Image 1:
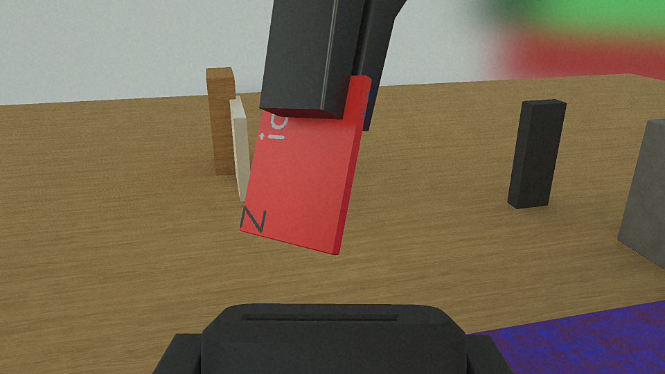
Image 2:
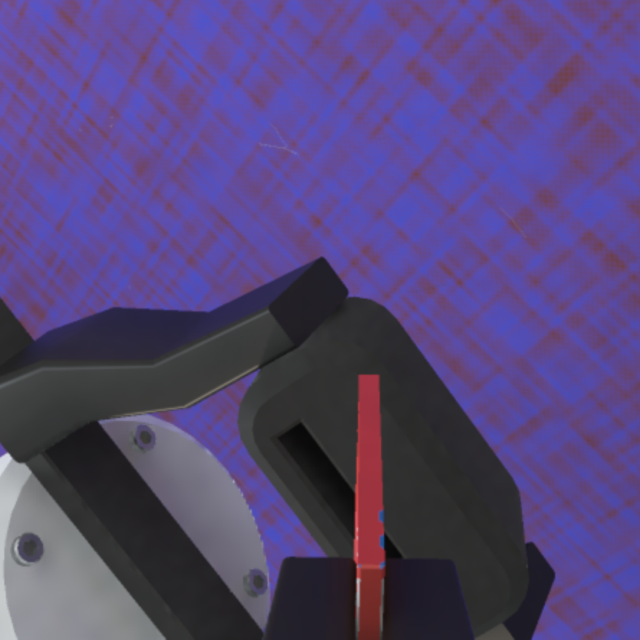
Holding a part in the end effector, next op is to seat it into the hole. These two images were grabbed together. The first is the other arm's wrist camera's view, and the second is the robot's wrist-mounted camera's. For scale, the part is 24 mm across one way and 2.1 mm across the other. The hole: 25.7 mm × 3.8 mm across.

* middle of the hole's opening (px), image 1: x=322, y=317
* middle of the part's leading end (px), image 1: x=285, y=242
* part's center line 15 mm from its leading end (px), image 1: x=300, y=164
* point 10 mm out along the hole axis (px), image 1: x=322, y=257
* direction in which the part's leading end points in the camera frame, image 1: [-0.19, 0.98, -0.05]
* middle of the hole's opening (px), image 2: x=349, y=512
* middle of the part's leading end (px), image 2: x=366, y=470
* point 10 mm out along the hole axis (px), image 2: x=338, y=552
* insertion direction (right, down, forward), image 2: [0.09, -0.21, 0.97]
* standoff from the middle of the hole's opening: 12.0 mm
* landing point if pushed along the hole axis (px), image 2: x=376, y=428
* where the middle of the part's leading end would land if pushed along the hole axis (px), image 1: x=284, y=306
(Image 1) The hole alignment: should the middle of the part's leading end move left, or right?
right
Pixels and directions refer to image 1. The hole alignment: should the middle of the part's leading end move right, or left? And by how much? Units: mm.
6.7 mm right
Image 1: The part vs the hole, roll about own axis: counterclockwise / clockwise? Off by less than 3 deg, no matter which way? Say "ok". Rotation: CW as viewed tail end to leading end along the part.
clockwise
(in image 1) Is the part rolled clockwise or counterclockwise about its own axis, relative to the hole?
clockwise
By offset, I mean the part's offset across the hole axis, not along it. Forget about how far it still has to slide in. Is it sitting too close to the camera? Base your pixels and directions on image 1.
No
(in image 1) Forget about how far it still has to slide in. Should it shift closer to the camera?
Yes
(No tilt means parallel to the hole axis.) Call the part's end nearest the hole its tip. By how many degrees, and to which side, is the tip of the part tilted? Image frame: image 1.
10° to the left
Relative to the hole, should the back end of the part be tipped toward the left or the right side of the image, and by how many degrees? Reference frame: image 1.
Toward the left side, 10 degrees
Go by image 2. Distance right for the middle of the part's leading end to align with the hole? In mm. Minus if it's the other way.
-0.7
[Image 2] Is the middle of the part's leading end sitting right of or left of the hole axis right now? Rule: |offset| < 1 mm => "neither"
neither
